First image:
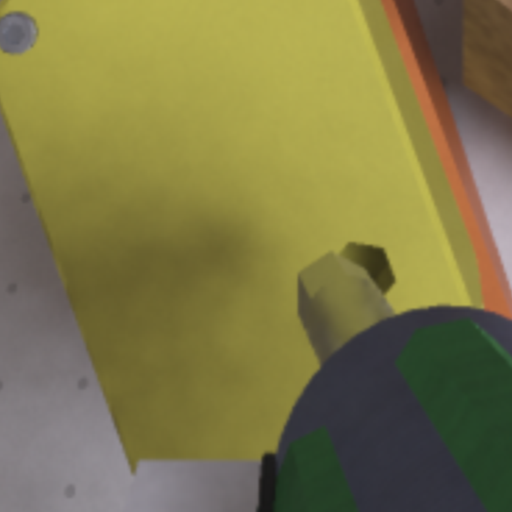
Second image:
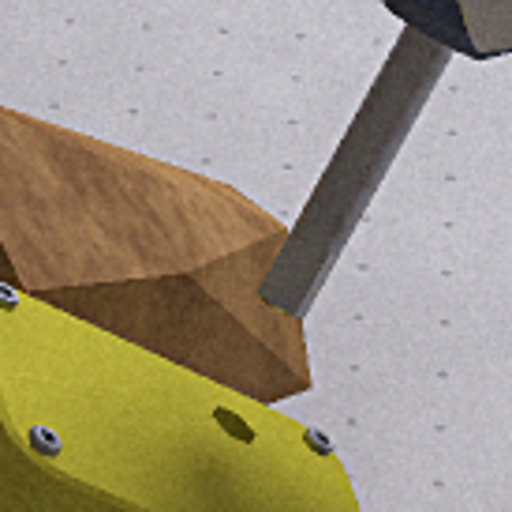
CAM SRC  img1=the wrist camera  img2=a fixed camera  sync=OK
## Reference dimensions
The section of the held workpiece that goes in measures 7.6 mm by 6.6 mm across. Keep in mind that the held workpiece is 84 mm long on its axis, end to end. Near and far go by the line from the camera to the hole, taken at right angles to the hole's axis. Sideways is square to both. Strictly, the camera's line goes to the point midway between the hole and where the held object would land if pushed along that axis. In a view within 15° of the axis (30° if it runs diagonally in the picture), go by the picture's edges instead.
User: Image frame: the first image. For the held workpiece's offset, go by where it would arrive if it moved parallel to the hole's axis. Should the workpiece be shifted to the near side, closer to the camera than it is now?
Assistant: No

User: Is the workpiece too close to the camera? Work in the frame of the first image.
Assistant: Yes.

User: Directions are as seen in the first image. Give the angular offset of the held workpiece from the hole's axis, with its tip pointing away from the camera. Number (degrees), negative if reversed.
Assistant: 8.7

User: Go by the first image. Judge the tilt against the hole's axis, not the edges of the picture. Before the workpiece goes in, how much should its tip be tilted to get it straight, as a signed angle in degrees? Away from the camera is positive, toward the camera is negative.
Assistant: -8.7°
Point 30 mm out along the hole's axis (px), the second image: (361, 266)
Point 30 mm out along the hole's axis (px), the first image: (345, 404)

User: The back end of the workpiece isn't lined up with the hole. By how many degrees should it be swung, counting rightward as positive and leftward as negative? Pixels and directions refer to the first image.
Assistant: -11.7°

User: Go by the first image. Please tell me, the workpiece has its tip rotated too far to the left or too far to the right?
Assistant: Too far to the left.
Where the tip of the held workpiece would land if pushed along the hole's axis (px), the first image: (342, 222)
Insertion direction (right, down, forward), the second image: [-0.55, 0.66, 0.51]
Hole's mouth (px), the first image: (361, 274)
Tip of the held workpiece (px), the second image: (279, 307)
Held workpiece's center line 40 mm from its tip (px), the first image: (423, 454)
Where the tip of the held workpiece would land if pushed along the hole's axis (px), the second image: (199, 408)
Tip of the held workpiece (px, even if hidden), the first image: (330, 289)
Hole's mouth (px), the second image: (234, 425)

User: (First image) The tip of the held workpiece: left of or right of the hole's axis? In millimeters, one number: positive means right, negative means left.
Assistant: -3.0
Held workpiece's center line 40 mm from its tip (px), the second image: (425, 45)
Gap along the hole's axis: 19.3 mm

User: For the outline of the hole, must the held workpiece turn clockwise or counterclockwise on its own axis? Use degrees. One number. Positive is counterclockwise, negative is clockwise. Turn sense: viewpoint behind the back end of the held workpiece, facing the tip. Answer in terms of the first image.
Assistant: 20.7

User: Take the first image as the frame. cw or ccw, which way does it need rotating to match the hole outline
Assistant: ccw
